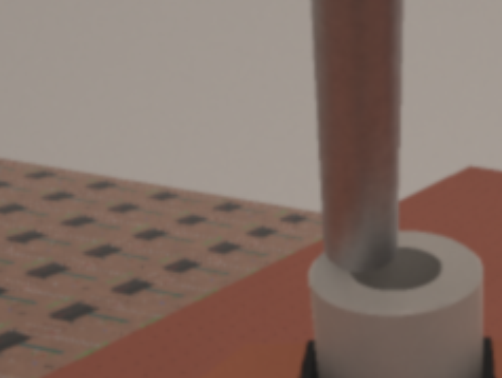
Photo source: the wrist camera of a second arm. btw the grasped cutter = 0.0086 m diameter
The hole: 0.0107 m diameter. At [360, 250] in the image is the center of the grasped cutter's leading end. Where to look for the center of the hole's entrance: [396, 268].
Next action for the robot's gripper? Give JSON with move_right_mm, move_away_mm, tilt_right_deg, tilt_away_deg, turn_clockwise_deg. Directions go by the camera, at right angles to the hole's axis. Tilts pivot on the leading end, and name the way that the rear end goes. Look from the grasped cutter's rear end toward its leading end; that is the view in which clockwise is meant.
{"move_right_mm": 3.9, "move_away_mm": -2.3, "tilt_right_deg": -2, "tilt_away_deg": 18, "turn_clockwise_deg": 0}
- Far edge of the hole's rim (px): [394, 247]
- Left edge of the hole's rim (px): [349, 270]
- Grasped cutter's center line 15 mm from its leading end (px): [359, 149]
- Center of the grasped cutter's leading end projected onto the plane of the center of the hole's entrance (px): [361, 260]
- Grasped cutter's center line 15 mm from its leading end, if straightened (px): [352, 126]
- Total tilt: 19 deg
